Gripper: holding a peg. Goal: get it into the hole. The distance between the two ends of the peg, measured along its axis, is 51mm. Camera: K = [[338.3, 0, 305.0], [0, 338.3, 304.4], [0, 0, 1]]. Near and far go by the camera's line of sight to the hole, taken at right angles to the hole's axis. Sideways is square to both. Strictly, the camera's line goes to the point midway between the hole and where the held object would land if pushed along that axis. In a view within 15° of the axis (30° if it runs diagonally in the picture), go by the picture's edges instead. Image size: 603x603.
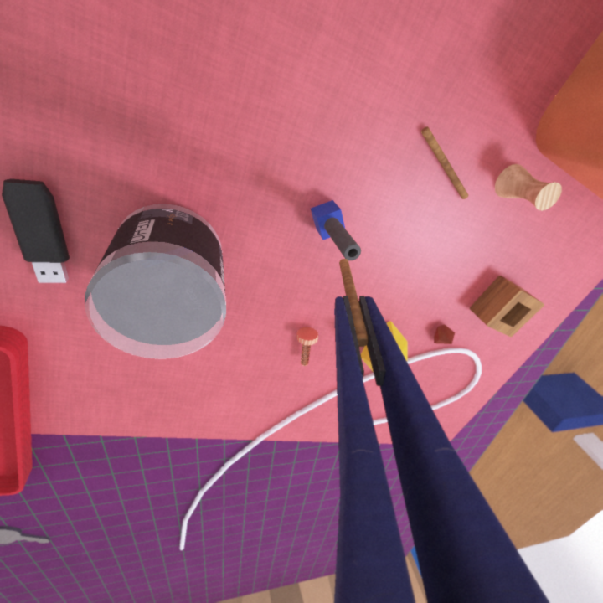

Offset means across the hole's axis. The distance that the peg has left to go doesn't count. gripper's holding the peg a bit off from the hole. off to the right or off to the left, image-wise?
to the left

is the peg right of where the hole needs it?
no

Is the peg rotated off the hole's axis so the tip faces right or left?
Right
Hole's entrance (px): (352, 253)
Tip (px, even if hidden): (343, 262)
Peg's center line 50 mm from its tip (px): (362, 341)
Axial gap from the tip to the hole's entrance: 5.8 mm
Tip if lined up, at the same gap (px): (357, 259)
